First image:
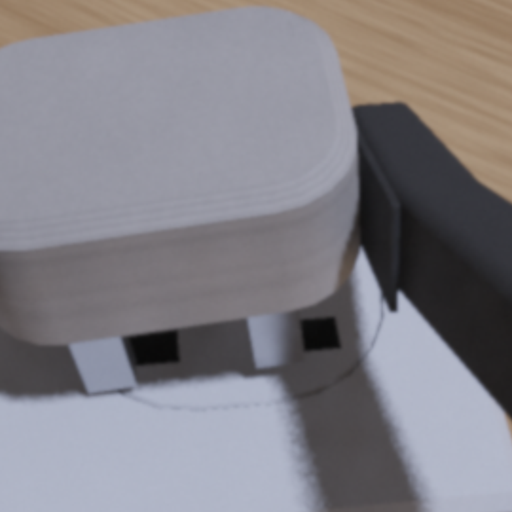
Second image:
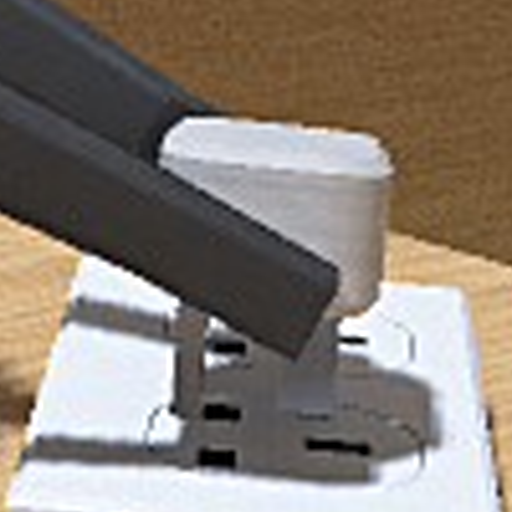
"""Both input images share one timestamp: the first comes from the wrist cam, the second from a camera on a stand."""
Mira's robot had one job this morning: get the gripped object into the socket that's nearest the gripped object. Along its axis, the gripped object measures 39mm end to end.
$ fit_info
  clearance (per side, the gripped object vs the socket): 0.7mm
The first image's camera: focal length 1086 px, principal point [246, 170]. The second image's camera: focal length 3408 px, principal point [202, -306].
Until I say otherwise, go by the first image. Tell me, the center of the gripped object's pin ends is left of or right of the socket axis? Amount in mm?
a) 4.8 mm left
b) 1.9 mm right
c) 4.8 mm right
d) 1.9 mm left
a
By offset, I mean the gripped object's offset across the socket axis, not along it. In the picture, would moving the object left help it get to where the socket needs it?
No
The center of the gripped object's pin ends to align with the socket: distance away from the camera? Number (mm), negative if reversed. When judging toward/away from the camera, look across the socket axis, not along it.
+5.5
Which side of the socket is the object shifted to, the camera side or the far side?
The camera side, 5.5 mm.
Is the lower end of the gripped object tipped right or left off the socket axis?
Right
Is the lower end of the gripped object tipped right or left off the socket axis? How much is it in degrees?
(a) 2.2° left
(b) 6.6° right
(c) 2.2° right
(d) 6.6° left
b
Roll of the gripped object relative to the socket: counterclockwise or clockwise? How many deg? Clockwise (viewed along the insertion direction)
0.0°
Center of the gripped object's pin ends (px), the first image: [190, 307]
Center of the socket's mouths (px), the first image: [224, 285]
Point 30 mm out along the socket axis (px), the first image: [224, 139]
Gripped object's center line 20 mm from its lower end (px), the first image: [168, 214]
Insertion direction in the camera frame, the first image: [-0.01, 0.67, 0.74]
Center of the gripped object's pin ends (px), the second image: [252, 409]
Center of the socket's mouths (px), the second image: [285, 441]
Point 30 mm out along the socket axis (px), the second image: [305, 234]
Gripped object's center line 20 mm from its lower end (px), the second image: [265, 269]
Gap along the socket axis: 2.6 mm
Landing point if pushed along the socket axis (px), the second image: [250, 427]
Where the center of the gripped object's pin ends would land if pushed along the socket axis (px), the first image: [191, 318]
